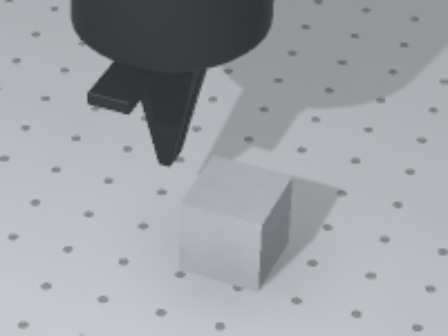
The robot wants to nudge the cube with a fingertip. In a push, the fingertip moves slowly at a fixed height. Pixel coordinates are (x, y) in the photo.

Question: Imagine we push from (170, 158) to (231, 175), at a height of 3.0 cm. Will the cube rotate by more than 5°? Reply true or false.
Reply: true
